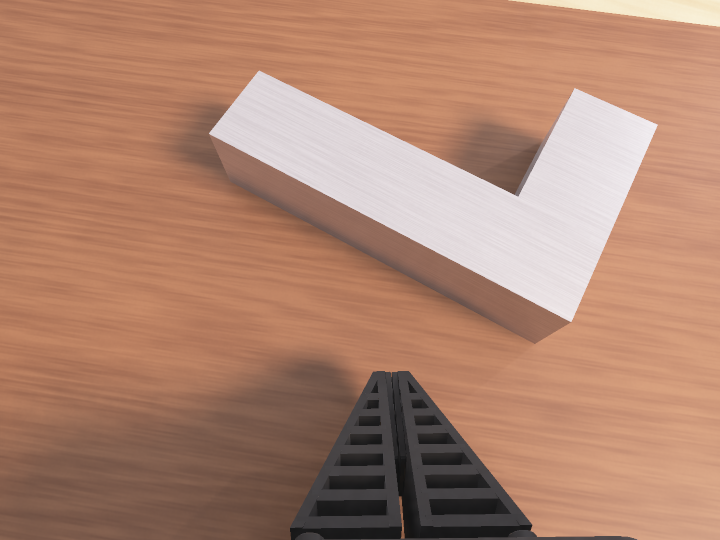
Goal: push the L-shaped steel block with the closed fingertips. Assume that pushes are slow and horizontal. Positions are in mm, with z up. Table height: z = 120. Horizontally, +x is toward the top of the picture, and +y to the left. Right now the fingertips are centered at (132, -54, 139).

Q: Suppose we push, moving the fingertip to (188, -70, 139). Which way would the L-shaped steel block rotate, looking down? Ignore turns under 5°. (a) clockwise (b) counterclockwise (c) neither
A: c

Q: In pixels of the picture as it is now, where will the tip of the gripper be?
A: (438, 202)

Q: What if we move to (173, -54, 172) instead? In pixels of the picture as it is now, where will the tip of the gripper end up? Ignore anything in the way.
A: (396, 193)
